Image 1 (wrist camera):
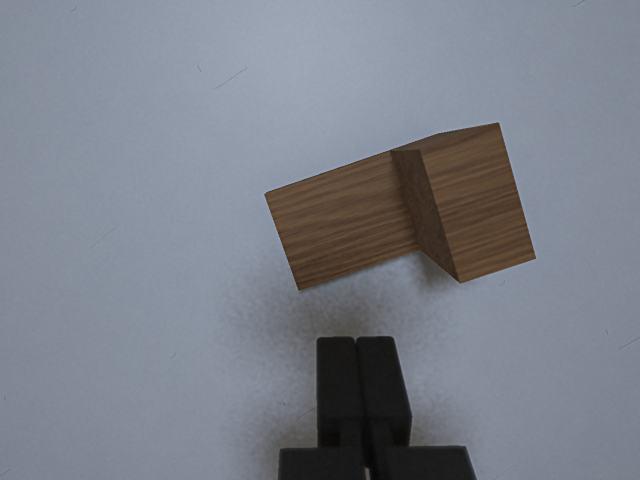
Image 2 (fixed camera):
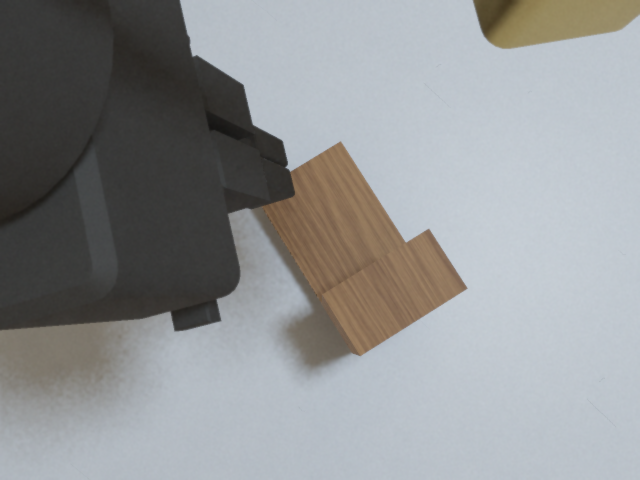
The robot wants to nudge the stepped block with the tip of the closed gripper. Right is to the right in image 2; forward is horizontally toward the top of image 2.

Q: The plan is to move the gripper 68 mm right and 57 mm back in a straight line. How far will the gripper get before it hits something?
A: All the way
